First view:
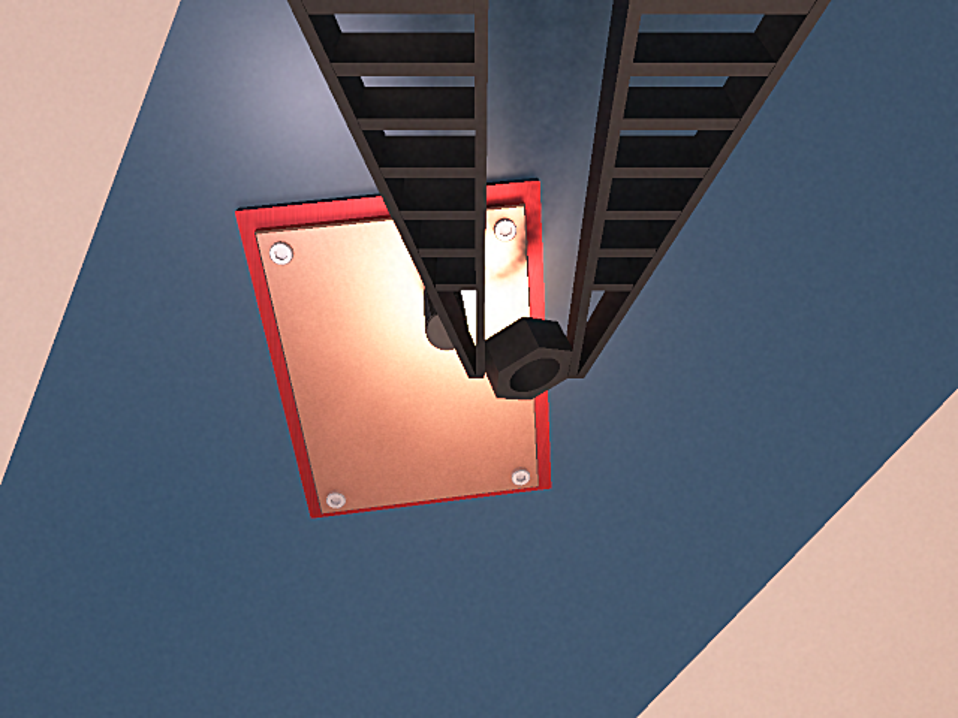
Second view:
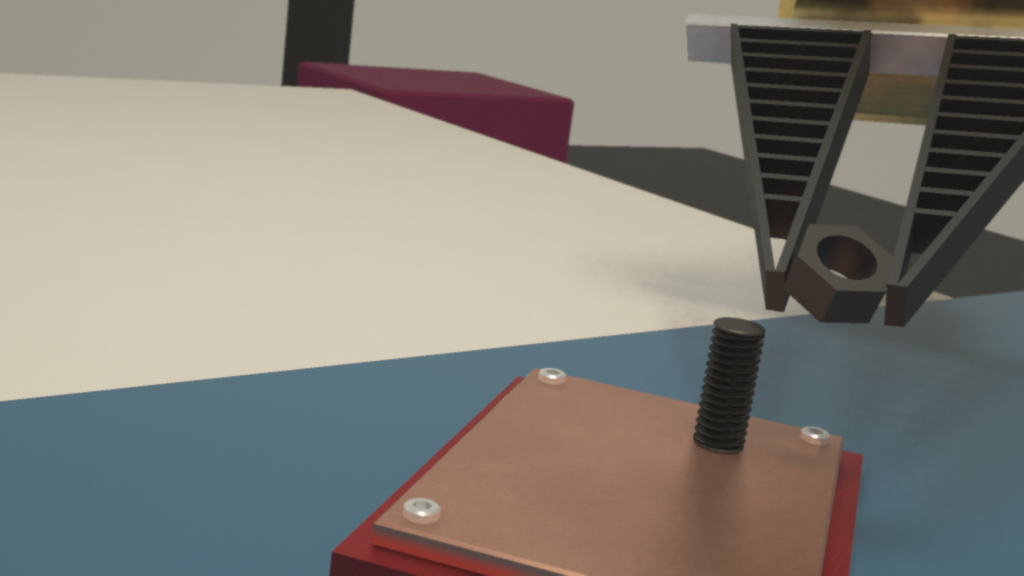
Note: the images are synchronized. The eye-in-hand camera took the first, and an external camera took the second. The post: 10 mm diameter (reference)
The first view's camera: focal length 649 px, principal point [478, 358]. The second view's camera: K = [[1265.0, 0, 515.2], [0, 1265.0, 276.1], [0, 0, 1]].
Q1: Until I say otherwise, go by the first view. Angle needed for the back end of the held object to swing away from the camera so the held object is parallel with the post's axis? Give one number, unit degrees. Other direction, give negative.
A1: -30
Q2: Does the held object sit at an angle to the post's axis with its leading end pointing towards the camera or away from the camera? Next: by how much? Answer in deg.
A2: Towards, 30°
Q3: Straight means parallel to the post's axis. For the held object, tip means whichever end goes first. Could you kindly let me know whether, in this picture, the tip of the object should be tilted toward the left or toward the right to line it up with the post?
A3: The tip should be tilted toward the right.
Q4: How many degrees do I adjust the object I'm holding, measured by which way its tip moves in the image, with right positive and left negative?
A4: 8°
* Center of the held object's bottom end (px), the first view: [519, 343]
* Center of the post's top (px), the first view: [447, 331]
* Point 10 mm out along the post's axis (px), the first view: [449, 350]
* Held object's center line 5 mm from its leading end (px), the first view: [528, 362]
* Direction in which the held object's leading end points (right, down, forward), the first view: [-0.33, -0.76, 0.56]
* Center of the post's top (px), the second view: [739, 324]
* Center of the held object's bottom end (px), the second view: [829, 290]
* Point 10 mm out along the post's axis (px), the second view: [749, 272]
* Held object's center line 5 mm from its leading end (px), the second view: [839, 271]
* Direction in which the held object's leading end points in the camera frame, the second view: [-0.18, 0.69, 0.70]
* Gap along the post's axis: 10 mm
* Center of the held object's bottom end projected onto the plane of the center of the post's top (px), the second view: [819, 341]
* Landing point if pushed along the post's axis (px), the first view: [512, 325]
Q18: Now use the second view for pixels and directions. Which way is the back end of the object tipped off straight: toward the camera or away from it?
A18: The back end is tipped toward the camera.
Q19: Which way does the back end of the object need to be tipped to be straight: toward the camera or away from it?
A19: The back end needs to be tipped away from the camera.
